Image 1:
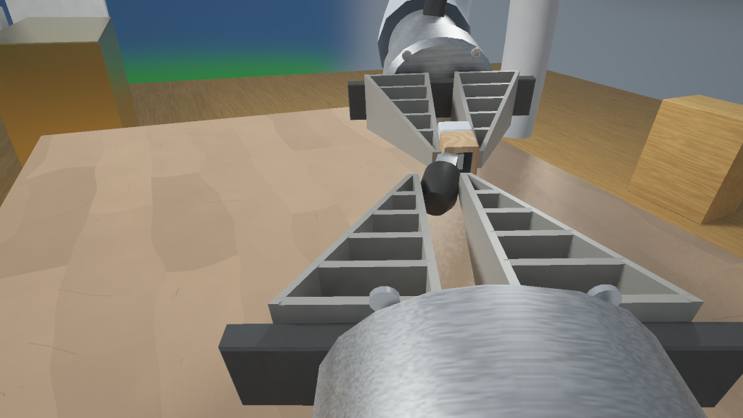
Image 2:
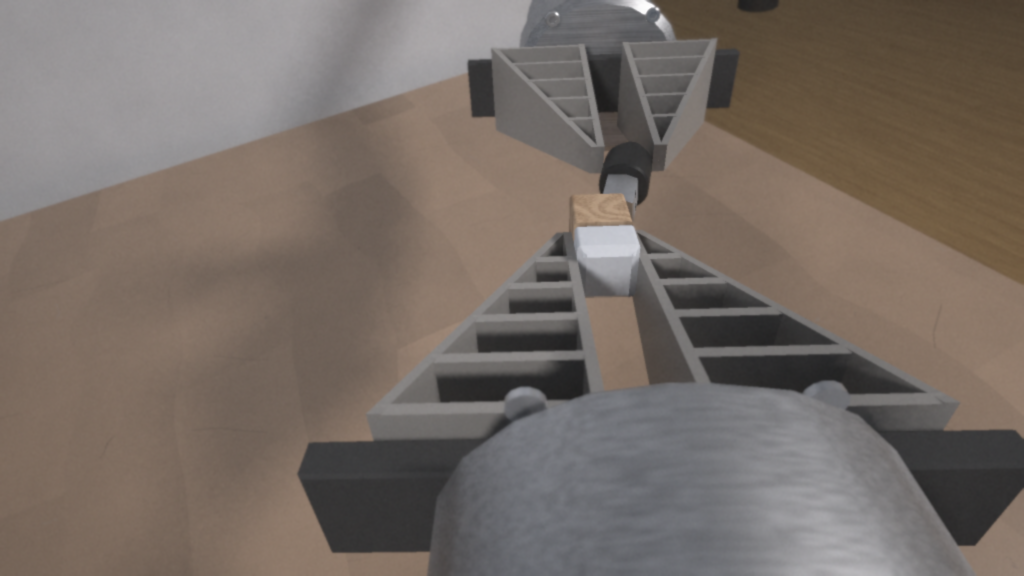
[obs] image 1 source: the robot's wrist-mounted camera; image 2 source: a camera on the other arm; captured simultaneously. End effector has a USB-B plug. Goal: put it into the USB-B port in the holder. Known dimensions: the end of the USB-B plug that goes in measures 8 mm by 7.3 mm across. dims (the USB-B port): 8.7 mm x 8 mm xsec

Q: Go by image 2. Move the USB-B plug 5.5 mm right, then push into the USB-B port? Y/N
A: No. That move goes the wrong way. Tilt the USB-B plug's tail end 15° left, pivoting on its leading end. Turn it 5° counterclockwise, as seen from its tail end. Shift the USB-B plug 5.5 mm left. Then slide it straight in.
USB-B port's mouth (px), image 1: x=460, y=163
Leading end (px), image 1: x=446, y=162
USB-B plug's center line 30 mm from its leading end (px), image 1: x=434, y=204
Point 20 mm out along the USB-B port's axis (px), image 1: x=469, y=192
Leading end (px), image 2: x=617, y=212
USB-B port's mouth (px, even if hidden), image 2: x=595, y=219
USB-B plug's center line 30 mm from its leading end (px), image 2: x=630, y=155
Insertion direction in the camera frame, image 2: [-0.01, 0.60, -0.80]
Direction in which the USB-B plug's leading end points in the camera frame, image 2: [-0.25, 0.63, -0.74]
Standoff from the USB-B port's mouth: 1.1 mm
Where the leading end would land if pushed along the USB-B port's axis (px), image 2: x=618, y=214
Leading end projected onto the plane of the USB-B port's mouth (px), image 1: x=446, y=160
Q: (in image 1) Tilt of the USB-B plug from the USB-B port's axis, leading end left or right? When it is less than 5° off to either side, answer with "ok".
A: Right
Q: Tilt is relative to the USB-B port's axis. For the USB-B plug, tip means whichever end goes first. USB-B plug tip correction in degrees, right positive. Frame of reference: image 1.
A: -12
